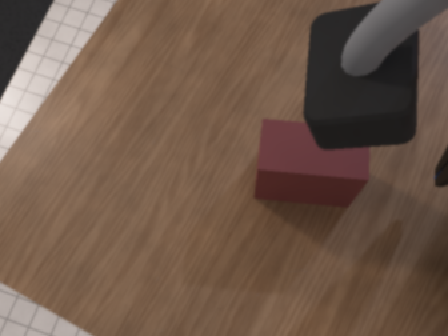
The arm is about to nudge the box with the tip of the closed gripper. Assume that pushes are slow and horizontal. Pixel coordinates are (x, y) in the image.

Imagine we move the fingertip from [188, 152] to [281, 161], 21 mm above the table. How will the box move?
It slides along with almost no turn.
